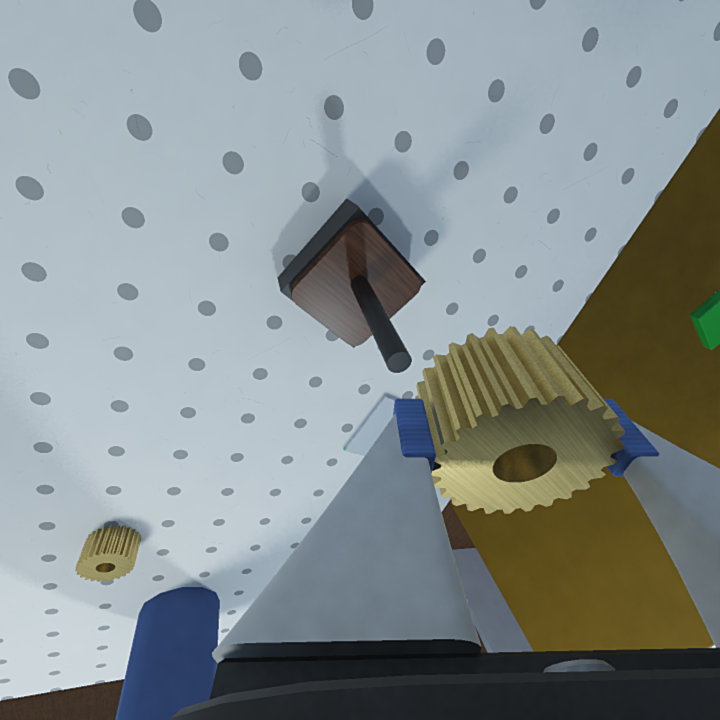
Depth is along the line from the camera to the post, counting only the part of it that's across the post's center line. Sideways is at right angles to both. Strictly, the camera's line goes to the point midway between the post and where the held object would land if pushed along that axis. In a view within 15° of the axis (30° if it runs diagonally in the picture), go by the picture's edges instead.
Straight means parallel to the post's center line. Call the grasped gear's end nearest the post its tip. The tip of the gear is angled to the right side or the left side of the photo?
It is angled to the right side.

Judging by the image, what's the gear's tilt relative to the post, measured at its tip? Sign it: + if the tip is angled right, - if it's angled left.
10°

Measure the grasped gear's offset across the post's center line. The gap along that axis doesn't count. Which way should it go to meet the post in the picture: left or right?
Left

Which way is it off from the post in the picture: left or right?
Right

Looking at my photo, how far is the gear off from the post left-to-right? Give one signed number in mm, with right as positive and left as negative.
+17.5 mm

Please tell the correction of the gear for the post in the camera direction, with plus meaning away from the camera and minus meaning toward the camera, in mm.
+12.0 mm
